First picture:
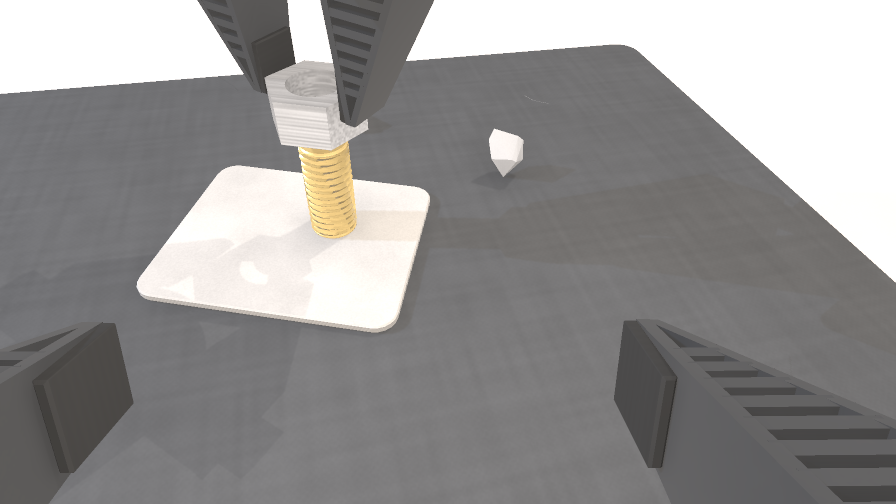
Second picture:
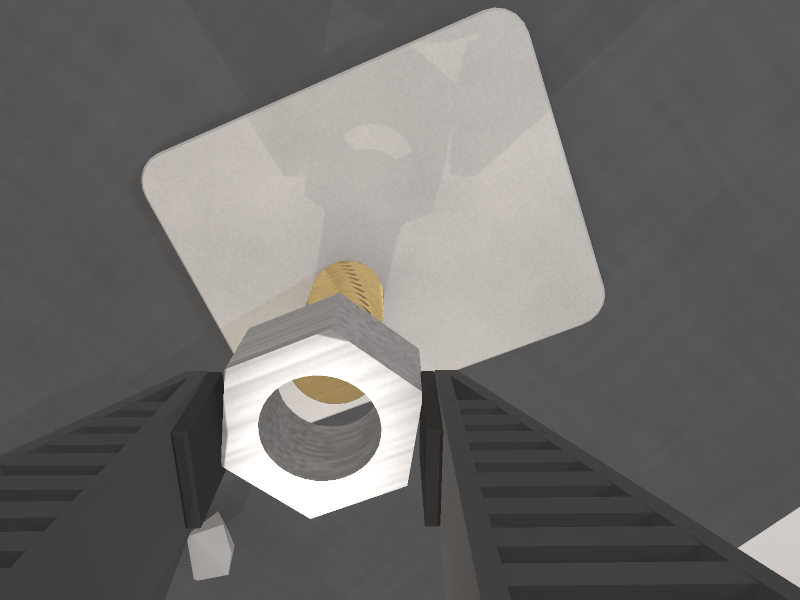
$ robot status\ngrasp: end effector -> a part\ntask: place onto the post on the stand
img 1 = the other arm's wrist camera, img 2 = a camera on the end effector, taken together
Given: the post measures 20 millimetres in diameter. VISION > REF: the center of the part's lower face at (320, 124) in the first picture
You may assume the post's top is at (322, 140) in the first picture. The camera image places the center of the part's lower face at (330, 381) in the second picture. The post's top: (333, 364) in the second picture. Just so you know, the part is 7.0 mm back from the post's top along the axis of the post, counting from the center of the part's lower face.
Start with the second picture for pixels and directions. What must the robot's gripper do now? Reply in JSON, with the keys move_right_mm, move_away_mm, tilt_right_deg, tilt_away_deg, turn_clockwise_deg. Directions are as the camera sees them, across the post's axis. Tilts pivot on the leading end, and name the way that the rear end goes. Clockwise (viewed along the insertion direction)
{"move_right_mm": 0.0, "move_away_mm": 0.0, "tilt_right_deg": 0, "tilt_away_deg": 0, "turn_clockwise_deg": 0}
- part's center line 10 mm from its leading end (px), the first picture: (316, 100)
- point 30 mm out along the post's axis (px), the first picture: (312, 66)
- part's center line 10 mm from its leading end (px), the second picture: (324, 408)
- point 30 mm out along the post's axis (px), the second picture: (315, 451)
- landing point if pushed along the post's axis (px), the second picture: (333, 364)
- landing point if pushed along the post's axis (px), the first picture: (322, 140)
